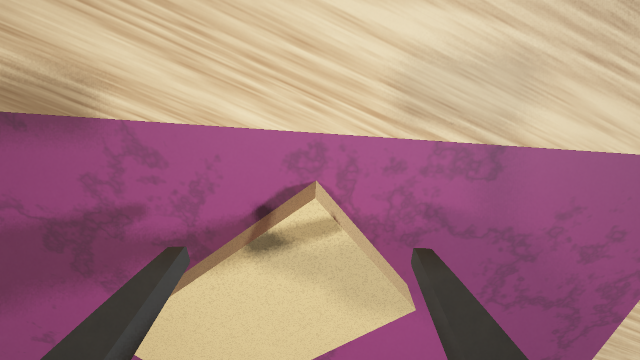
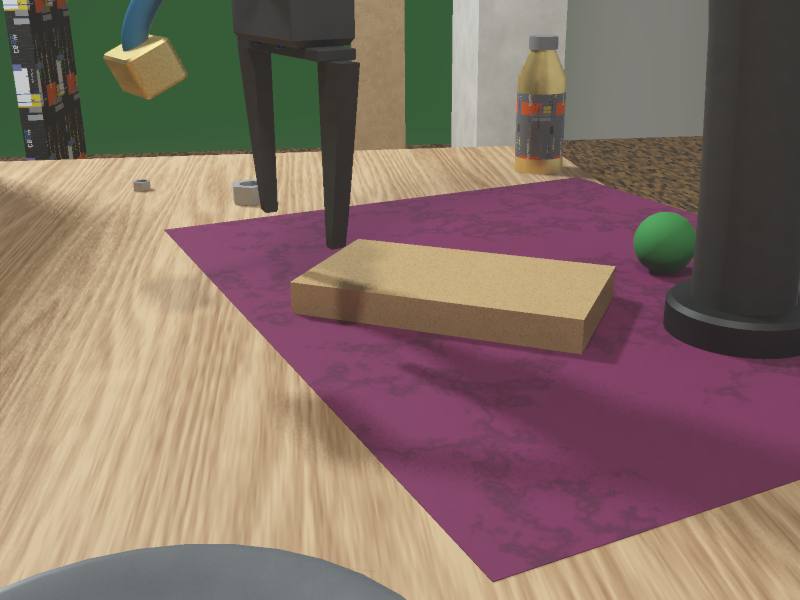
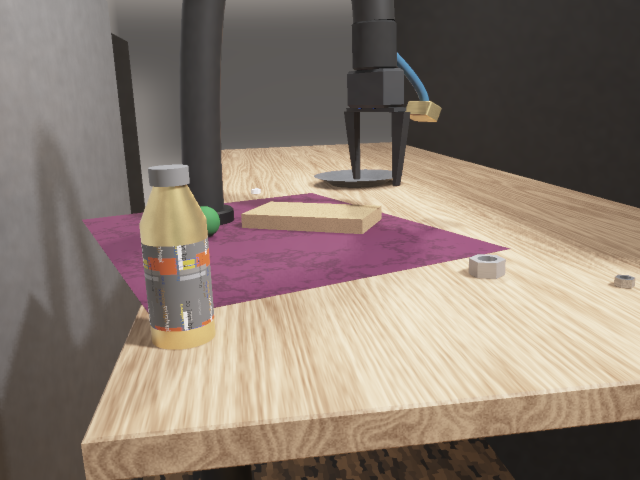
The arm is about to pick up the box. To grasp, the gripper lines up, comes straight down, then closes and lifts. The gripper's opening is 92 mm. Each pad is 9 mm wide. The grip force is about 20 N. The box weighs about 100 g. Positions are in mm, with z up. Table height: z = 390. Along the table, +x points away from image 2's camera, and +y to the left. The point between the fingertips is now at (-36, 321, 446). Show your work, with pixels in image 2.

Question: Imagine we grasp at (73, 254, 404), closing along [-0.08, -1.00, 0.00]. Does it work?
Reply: Open fingertips: (345, 242) and (469, 244)
Their height above the table: 14 mm
Way in: clear.
Between the pads: nothing. They close 10 mm to the side of it.
Answer: No
